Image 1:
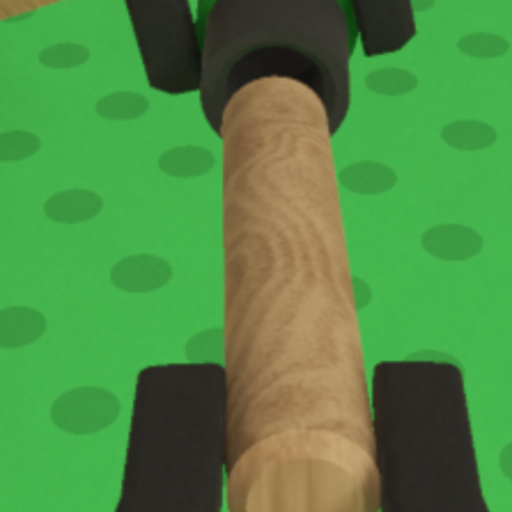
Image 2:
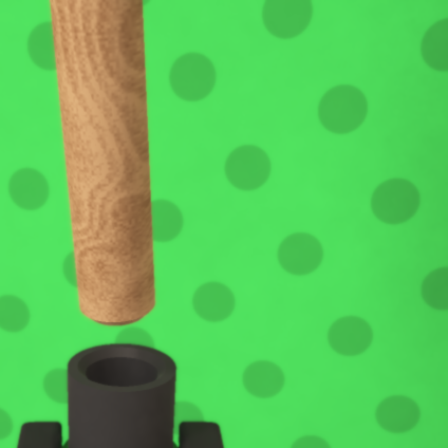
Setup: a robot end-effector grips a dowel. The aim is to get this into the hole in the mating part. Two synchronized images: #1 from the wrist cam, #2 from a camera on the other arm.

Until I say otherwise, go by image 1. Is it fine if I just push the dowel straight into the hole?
No. Tilt the dowel's tail end 3 degrees to the left and 7 degrees away from the viewer, pivoting on its leading end. Move the dowel 3.2 mm away from the viewer. Then slide it straight in.
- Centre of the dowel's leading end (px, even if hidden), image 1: (274, 119)
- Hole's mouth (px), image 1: (274, 95)
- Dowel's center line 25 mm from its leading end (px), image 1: (282, 218)
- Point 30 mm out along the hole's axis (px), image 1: (271, 233)
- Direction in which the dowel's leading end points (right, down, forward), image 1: [-0.02, -0.40, 0.91]
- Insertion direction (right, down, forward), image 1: [0.02, -0.51, 0.86]
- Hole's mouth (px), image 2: (121, 365)
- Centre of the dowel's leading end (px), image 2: (118, 312)
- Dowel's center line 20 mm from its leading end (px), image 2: (109, 194)
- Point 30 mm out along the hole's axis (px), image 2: (124, 193)
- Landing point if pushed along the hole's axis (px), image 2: (117, 374)
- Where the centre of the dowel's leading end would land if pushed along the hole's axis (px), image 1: (275, 72)
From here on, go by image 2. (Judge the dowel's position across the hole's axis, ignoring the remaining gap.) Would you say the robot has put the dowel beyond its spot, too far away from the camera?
No
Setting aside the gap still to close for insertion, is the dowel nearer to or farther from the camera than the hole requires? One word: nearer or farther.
nearer
